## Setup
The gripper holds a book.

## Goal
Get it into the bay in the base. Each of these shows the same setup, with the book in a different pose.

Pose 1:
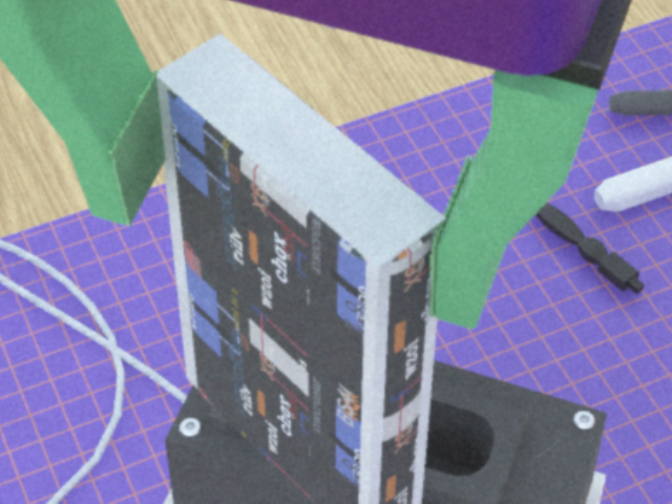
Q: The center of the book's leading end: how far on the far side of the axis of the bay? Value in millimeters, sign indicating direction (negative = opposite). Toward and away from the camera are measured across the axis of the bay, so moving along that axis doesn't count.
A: -28.3
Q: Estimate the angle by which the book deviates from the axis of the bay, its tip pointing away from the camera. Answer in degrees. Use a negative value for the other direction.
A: 0.5
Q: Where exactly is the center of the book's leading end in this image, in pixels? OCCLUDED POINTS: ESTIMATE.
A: (301, 444)
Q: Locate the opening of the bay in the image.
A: (368, 413)

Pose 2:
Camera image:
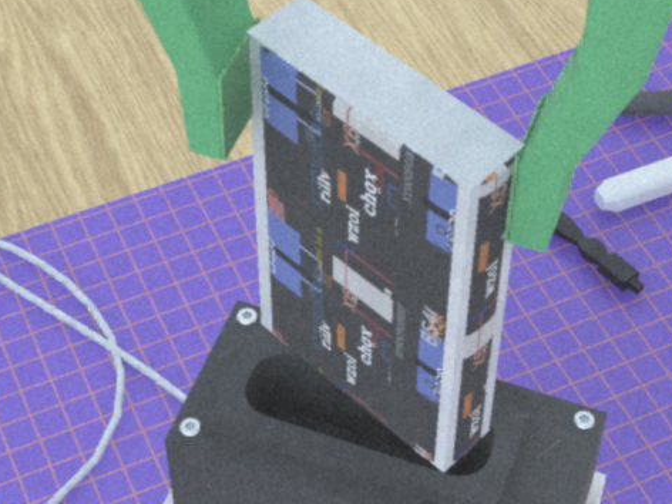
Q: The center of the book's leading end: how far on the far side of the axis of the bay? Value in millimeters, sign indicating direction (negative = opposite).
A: 4.7
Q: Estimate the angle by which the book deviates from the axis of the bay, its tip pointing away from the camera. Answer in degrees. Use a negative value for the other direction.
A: 0.0
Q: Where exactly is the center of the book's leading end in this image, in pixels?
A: (373, 377)
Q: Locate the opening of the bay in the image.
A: (368, 413)
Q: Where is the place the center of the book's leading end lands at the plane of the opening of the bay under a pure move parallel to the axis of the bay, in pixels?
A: (372, 399)

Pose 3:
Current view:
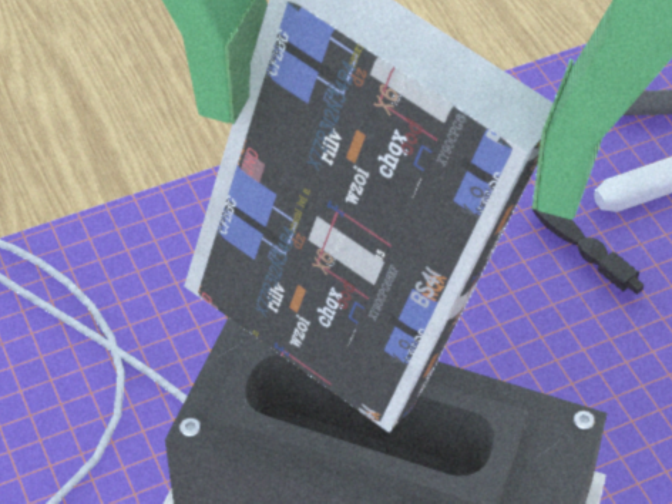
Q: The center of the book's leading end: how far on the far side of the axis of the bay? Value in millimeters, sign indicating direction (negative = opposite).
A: 11.2
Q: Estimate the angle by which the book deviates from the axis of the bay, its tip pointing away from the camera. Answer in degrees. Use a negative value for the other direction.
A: -0.2
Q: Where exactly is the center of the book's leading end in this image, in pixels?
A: (304, 339)
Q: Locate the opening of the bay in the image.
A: (368, 413)
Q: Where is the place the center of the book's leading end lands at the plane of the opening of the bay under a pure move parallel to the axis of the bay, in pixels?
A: (305, 379)

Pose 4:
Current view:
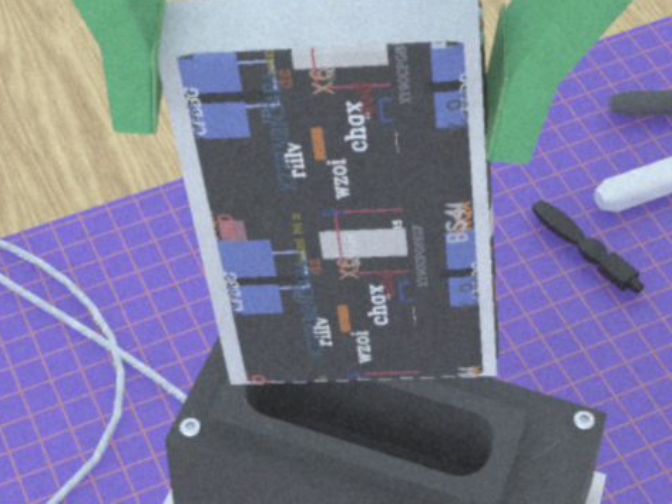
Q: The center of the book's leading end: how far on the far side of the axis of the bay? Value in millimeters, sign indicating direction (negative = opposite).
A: -2.4
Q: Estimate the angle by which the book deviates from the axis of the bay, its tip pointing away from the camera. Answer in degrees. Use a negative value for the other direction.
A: -3.7
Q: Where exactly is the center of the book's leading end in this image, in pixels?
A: (365, 352)
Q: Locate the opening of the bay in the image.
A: (368, 413)
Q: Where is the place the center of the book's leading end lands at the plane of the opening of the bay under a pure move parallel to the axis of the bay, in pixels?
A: (363, 420)

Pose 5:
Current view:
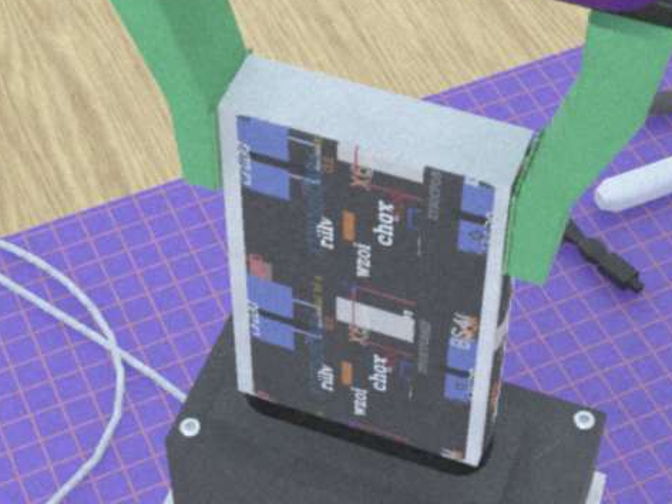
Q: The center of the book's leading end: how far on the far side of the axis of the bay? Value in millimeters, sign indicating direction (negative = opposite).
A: 0.0
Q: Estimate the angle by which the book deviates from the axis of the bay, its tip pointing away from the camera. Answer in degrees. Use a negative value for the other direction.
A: 0.0
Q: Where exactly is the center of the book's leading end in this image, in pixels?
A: (368, 402)
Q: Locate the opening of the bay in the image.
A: (368, 413)
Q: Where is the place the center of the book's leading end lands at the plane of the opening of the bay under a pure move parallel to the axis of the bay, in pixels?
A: (368, 413)

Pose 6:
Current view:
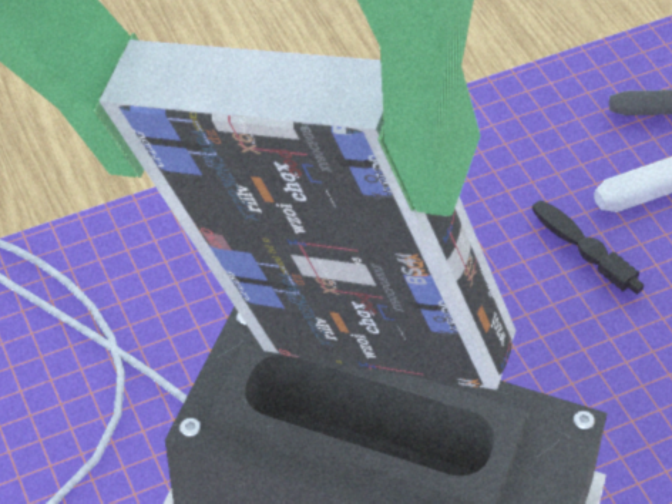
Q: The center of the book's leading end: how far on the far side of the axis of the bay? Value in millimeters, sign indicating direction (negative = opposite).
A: 9.3
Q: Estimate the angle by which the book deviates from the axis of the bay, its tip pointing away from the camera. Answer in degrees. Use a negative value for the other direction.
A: 5.1
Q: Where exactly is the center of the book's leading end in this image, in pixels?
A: (388, 341)
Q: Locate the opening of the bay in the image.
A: (368, 413)
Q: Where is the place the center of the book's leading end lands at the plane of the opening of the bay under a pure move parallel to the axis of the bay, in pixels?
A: (387, 386)

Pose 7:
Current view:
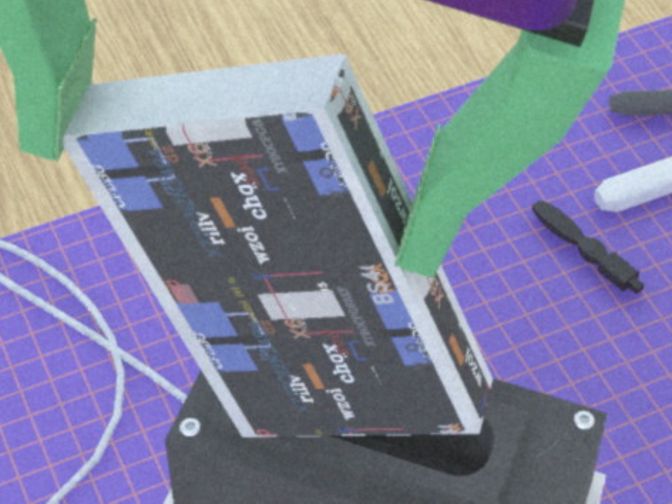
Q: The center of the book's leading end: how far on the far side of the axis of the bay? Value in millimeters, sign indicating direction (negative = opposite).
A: -7.2
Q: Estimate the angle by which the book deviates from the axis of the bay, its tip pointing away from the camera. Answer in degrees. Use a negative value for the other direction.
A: -7.2
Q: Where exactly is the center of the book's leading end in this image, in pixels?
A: (367, 408)
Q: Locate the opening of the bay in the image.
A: (368, 413)
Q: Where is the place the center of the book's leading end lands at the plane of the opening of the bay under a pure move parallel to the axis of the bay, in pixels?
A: (366, 435)

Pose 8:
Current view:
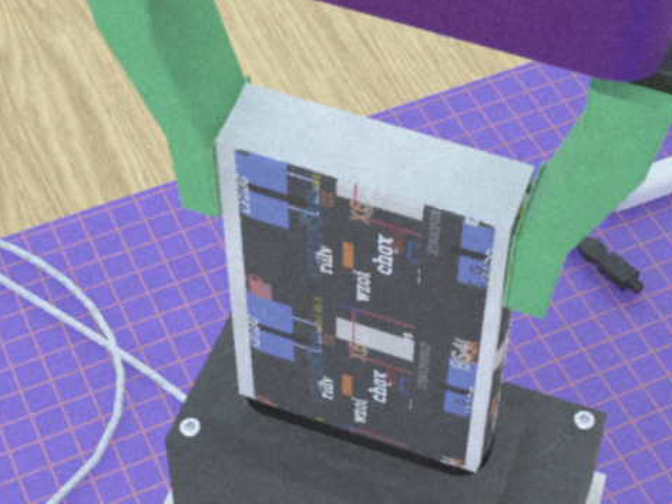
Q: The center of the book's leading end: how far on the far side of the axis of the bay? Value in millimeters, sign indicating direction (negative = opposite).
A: 0.4
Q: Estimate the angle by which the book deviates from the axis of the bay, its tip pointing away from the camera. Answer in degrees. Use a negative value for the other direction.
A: 4.3
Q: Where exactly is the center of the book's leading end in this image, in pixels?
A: (369, 405)
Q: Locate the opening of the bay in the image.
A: (368, 413)
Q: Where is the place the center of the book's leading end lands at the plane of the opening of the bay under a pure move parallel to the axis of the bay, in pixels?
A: (368, 412)
